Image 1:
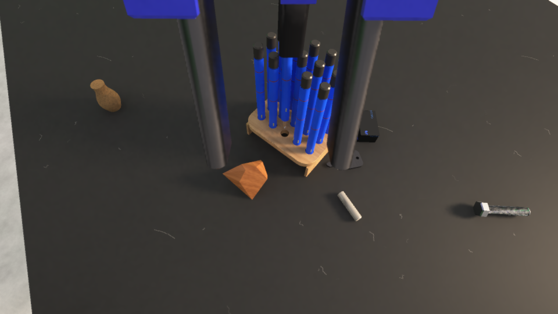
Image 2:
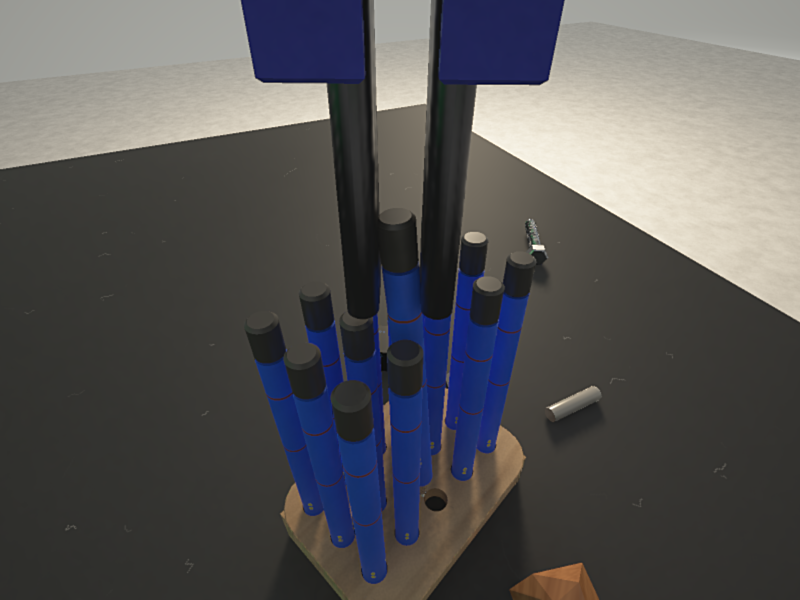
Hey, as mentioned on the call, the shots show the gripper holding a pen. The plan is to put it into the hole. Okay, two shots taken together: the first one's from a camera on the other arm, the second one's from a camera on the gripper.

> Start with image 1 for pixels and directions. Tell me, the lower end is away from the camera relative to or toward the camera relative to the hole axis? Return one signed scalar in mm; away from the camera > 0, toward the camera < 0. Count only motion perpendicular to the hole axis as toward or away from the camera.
+6
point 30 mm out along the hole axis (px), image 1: [285, 118]
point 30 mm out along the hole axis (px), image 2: [438, 462]
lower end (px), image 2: [422, 496]
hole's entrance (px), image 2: [435, 499]
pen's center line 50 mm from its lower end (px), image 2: [416, 430]
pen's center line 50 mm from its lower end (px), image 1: [285, 98]

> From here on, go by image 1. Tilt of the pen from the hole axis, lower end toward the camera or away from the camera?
toward
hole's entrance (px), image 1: [284, 133]
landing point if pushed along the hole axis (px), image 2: [422, 499]
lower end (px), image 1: [284, 128]
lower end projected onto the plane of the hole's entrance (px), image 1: [284, 129]

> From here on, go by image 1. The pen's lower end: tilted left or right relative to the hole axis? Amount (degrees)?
right, 1°

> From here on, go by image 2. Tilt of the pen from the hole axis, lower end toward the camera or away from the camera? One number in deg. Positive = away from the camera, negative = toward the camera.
+1

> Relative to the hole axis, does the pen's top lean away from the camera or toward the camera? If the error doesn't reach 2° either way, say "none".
none
